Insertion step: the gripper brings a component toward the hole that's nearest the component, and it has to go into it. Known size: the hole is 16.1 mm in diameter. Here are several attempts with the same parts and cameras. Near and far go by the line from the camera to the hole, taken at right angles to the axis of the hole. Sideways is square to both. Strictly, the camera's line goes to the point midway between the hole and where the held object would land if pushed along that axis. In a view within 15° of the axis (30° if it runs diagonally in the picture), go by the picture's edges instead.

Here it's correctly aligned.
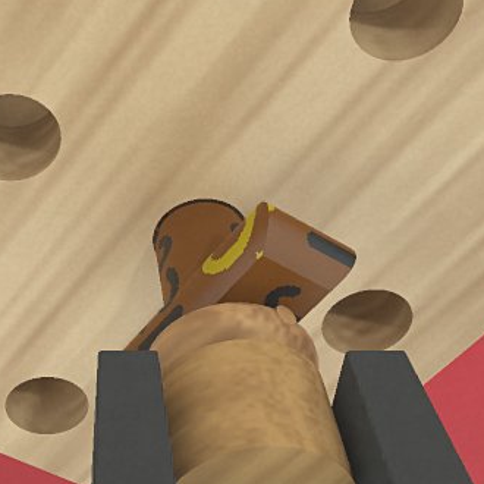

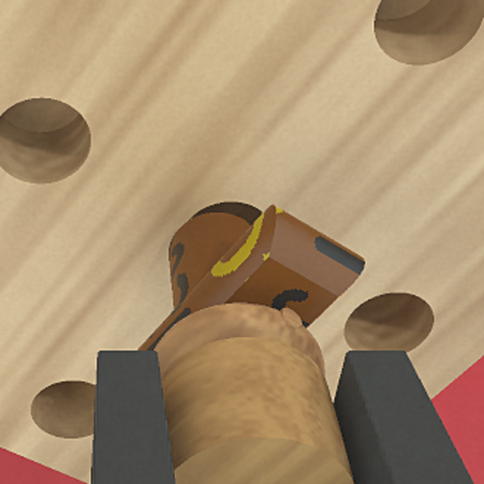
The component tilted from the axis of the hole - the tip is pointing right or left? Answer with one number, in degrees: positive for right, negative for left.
2
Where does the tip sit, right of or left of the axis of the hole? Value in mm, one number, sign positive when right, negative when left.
-2.2
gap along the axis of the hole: 2.5 mm

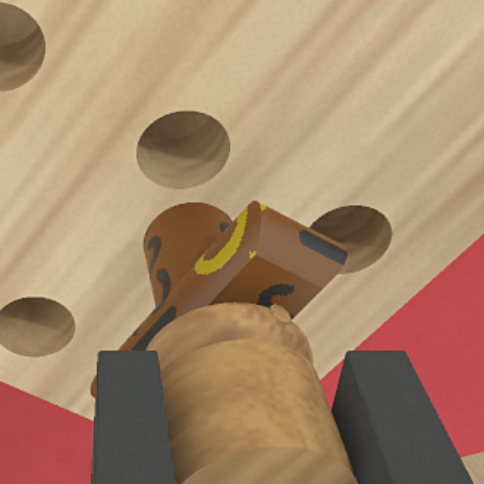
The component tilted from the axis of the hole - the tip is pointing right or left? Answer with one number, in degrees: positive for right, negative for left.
-2
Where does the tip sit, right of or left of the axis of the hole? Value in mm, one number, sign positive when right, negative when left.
-2.0
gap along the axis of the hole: 11.9 mm

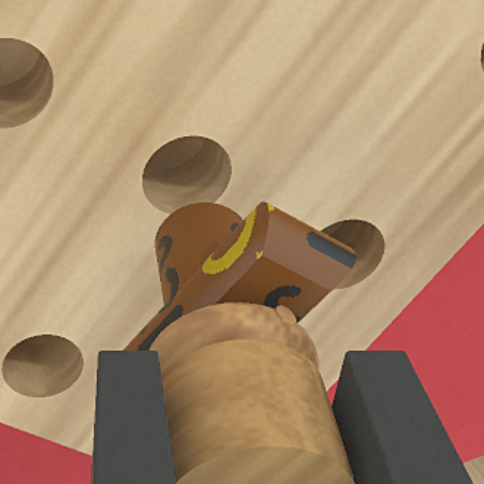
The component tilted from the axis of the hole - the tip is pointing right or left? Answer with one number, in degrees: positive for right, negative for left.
8
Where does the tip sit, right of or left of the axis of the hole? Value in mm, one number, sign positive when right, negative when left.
-2.3
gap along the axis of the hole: 12.6 mm

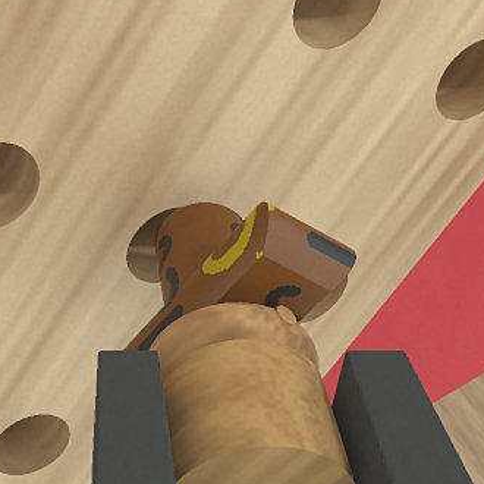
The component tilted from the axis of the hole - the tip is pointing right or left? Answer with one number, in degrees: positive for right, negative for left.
17
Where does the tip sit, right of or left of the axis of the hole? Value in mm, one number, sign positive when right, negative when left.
5.0
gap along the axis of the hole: 4.2 mm

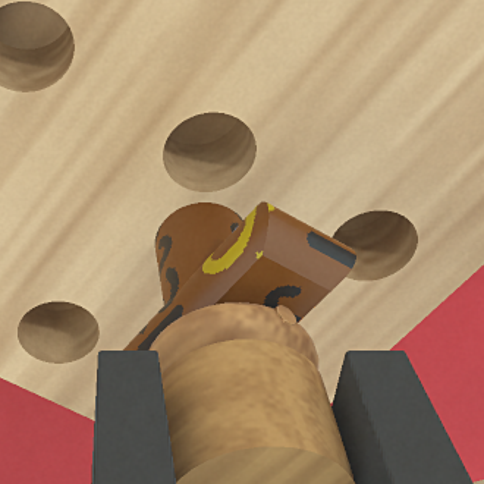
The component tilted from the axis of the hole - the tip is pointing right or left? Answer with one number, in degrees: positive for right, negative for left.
0
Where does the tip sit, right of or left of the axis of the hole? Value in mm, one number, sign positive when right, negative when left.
-4.6
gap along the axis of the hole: 12.2 mm

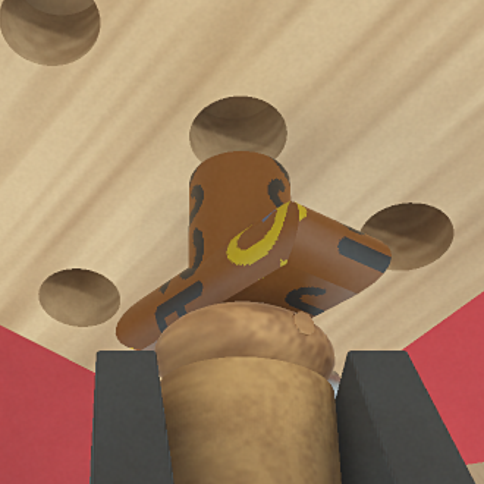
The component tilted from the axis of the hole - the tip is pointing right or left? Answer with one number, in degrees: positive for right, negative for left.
2
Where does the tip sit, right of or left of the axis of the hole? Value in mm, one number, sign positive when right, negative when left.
-0.2
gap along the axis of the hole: 11.7 mm
